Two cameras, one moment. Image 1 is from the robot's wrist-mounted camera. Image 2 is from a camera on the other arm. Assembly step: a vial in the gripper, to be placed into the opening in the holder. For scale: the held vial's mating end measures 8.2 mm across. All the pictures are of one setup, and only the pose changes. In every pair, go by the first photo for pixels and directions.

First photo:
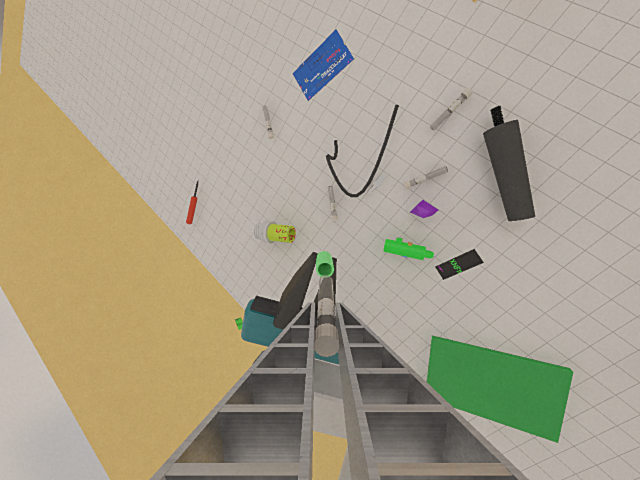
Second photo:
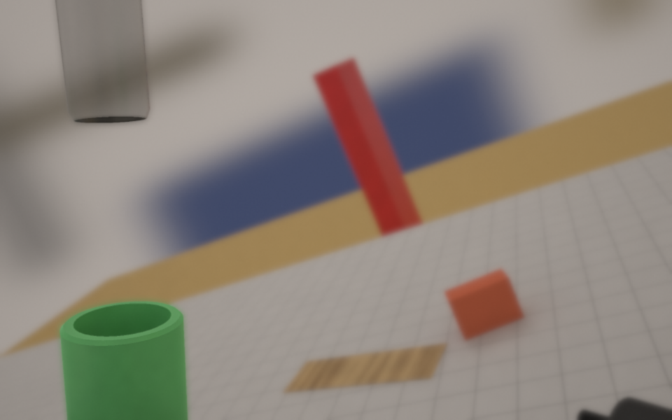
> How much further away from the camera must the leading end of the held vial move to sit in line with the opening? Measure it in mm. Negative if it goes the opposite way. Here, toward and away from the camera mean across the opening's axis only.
1
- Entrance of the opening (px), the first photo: (324, 269)
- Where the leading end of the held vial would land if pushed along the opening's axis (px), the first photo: (324, 267)

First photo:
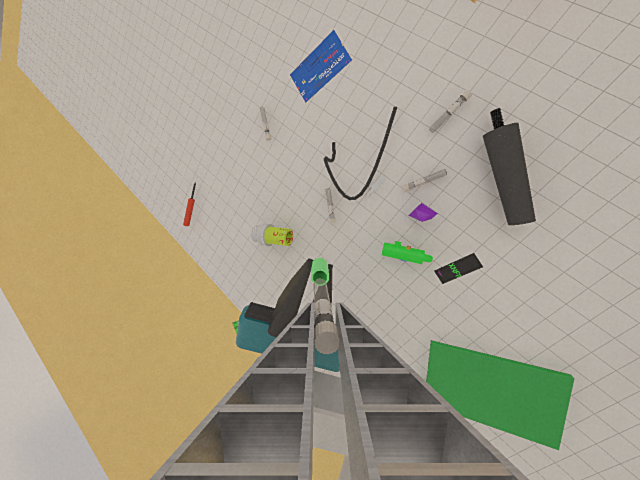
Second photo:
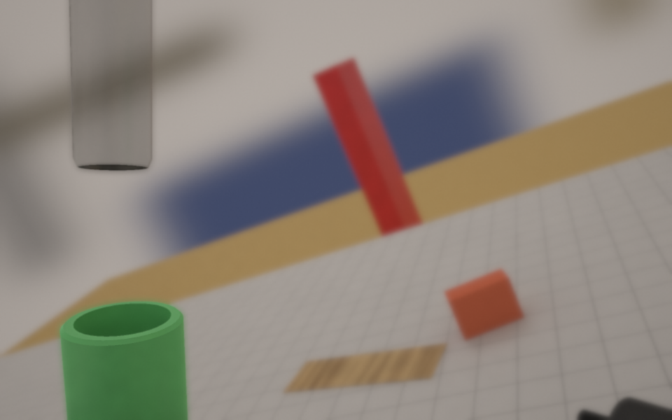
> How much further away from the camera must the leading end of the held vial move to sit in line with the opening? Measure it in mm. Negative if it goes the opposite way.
3
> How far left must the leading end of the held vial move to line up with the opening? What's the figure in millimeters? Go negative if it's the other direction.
0
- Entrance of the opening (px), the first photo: (319, 277)
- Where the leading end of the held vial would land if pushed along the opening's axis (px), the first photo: (319, 273)

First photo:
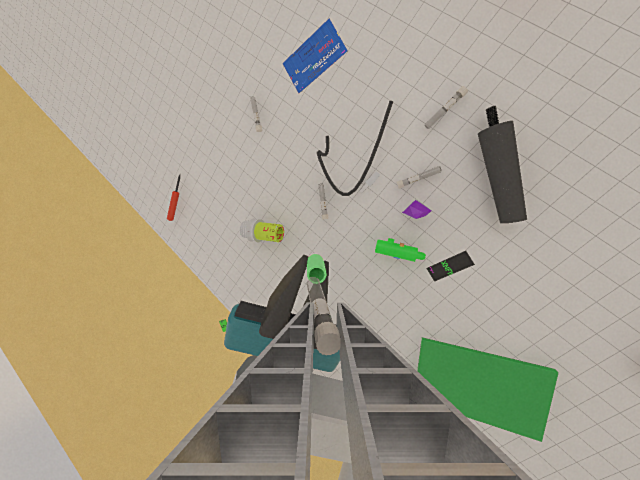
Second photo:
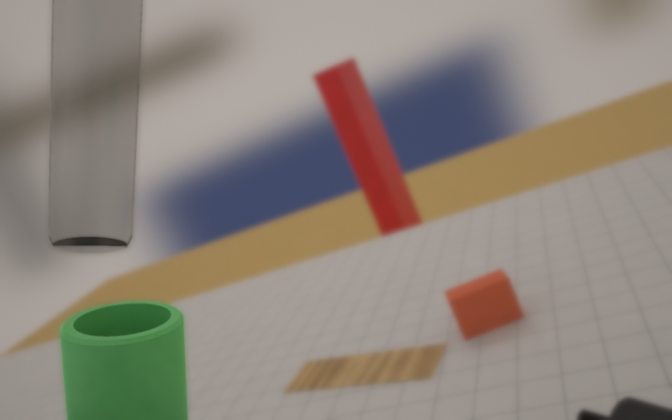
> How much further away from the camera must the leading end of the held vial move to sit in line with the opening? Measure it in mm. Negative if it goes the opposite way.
-1
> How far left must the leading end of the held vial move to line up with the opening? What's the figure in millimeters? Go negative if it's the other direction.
-3
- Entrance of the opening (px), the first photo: (316, 275)
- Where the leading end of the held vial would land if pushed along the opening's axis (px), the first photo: (312, 276)
